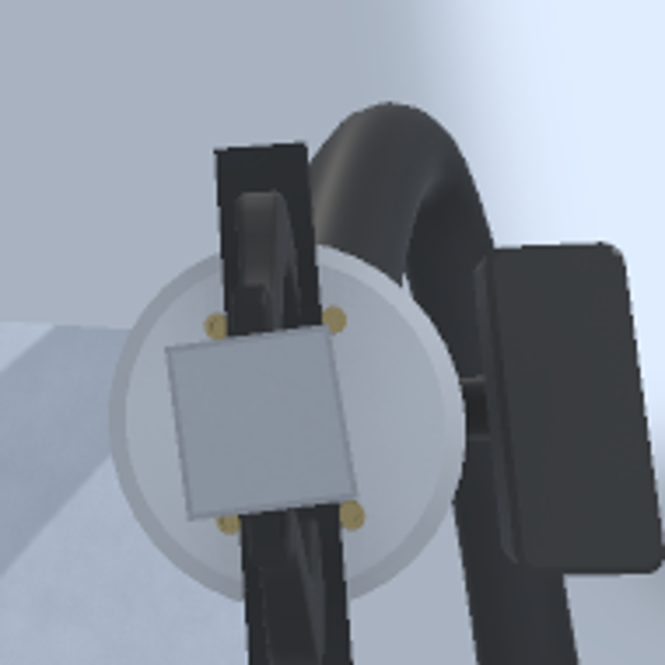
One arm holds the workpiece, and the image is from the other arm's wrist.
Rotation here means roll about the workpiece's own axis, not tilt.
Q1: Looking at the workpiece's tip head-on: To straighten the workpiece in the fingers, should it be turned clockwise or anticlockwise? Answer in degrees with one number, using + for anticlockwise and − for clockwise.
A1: -4.7
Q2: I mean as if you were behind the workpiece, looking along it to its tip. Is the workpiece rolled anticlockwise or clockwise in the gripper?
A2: clockwise
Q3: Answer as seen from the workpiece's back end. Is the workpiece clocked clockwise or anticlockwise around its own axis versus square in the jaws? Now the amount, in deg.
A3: 4.7° clockwise
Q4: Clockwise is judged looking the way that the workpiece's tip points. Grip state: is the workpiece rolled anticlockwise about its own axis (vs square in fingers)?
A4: no
